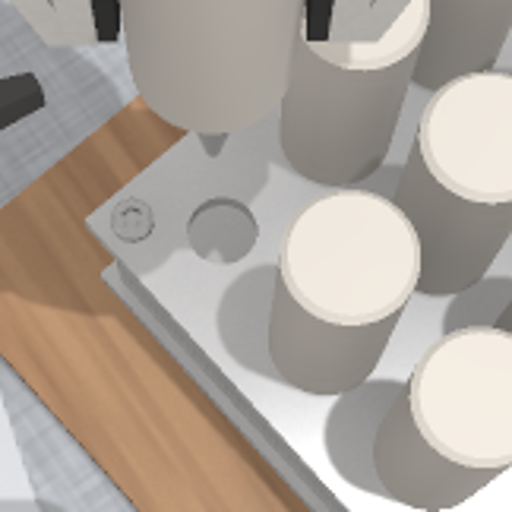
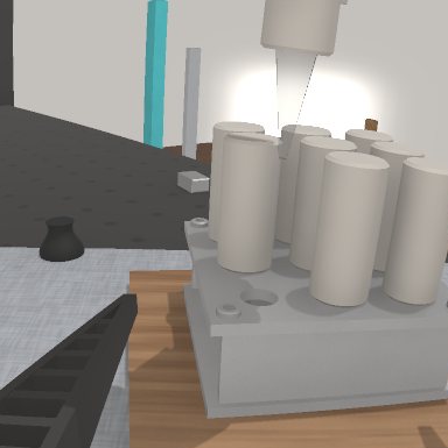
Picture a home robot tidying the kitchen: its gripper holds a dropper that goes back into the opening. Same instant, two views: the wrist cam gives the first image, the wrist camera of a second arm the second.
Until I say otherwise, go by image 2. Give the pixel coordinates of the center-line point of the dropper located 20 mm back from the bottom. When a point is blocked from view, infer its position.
x=292, y=82
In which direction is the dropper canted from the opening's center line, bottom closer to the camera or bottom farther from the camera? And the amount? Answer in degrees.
1° farther
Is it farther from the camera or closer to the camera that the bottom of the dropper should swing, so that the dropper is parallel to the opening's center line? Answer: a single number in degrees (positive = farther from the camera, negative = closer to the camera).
-1
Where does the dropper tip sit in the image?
x=282, y=158
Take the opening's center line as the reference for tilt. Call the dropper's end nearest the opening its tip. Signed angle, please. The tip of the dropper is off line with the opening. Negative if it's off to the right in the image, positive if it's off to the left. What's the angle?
2°
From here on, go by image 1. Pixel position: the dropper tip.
x=212, y=149
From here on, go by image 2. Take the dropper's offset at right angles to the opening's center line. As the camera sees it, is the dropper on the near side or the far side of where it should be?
the near side
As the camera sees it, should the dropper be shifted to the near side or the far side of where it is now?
the far side
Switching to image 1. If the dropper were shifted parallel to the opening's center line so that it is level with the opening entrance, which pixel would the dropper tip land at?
x=214, y=254
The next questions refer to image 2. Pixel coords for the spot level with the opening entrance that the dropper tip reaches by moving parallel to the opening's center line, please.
x=269, y=302
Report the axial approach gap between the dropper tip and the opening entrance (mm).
41.7
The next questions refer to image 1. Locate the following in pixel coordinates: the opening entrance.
x=222, y=230
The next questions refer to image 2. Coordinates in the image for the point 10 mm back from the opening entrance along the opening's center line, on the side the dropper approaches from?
x=262, y=265
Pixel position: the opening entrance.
x=259, y=297
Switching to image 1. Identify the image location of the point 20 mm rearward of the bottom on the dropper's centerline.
x=212, y=86
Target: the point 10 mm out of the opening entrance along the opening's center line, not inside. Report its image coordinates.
x=222, y=208
